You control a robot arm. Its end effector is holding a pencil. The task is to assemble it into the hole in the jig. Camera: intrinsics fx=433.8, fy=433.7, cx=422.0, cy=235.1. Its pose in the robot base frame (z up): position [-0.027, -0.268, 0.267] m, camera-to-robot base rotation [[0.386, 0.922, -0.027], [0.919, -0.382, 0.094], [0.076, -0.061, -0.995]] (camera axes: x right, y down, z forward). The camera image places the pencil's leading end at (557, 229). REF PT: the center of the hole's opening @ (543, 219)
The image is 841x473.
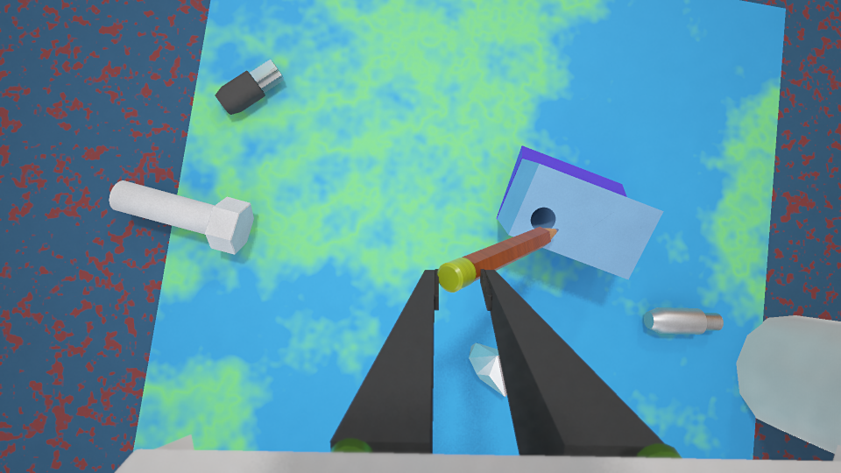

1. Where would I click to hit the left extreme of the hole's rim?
(530, 219)

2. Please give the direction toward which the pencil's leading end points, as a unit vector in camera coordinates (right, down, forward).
[0.59, -0.16, 0.79]

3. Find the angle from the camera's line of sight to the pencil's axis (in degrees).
21°

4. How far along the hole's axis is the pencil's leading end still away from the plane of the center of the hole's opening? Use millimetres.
8.7 mm

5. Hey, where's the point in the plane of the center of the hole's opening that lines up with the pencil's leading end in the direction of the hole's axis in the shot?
(553, 226)

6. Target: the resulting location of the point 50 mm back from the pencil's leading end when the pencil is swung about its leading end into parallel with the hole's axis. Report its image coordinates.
(592, 257)

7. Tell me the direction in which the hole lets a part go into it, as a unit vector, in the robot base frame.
[-0.23, 0.21, -0.95]

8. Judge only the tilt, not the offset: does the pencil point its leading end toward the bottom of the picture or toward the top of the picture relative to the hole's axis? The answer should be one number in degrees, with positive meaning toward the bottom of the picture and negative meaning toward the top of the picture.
1

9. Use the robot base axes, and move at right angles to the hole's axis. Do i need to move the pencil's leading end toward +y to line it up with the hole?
No

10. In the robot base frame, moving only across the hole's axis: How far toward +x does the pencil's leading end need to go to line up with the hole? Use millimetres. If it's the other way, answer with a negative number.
-5.2

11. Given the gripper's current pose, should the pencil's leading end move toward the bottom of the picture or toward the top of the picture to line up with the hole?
Up

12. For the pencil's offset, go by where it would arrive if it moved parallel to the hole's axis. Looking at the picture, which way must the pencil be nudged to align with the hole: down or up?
Up

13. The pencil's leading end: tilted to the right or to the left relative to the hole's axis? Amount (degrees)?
Right, 34°

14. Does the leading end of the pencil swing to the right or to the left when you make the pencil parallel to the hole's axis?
Left
